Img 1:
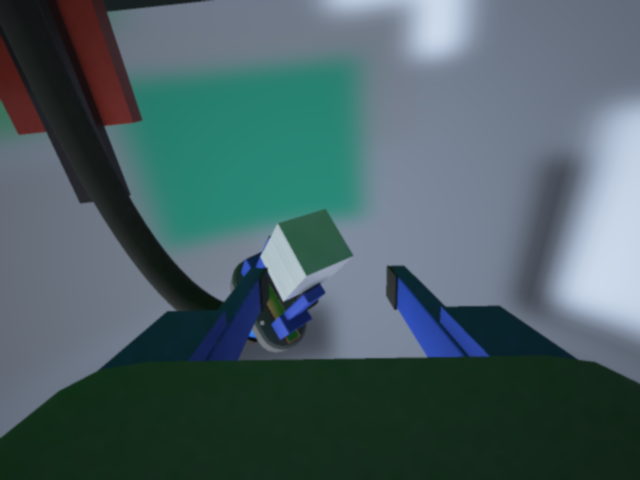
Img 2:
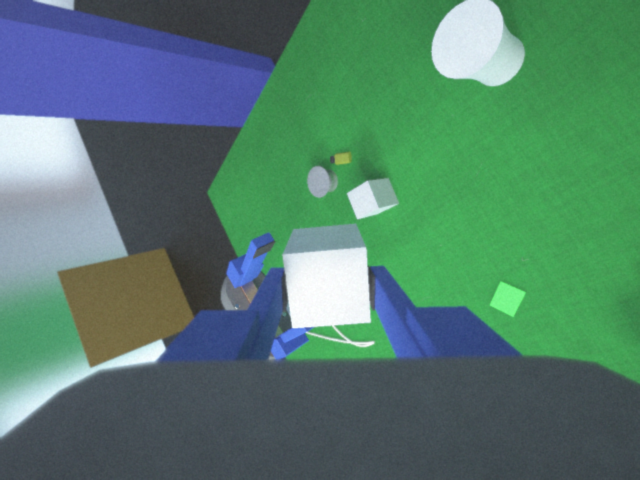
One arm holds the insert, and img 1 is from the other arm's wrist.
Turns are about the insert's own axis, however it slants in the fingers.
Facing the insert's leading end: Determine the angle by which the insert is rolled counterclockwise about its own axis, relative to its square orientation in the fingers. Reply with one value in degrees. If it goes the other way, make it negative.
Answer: -5
